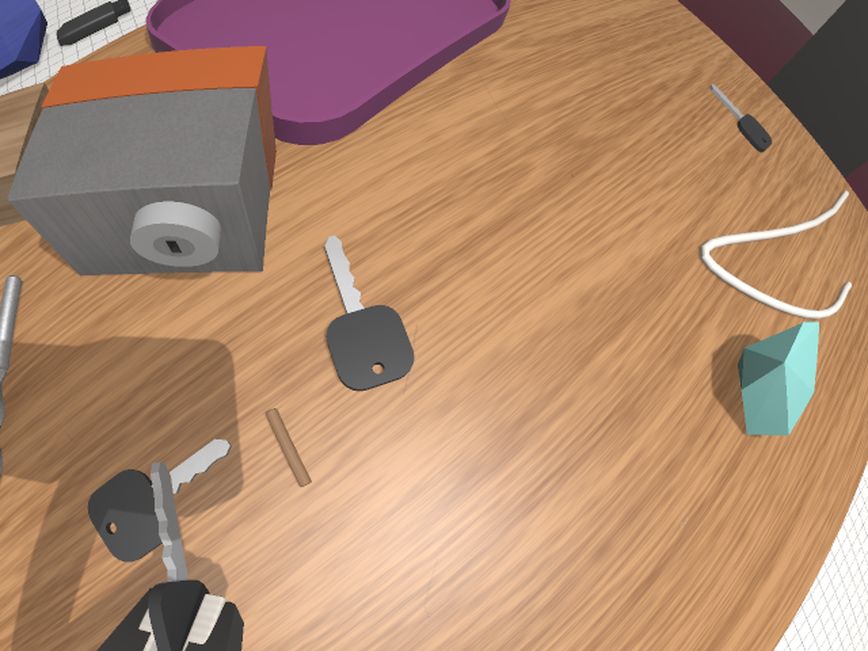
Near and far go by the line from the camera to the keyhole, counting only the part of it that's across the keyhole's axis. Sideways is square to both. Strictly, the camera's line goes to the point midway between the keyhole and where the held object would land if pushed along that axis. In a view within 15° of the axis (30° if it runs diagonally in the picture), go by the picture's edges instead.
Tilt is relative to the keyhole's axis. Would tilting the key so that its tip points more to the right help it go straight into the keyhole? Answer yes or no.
yes
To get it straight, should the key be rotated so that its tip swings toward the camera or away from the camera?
Toward the camera
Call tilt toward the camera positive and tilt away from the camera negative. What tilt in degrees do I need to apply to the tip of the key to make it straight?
+12.5°
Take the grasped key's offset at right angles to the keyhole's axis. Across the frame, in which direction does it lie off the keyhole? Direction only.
right
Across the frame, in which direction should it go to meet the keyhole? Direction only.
left
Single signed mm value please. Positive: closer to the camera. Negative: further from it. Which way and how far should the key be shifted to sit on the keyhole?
-1.6
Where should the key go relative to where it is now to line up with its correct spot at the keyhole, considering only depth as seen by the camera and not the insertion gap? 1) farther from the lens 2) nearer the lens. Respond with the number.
1
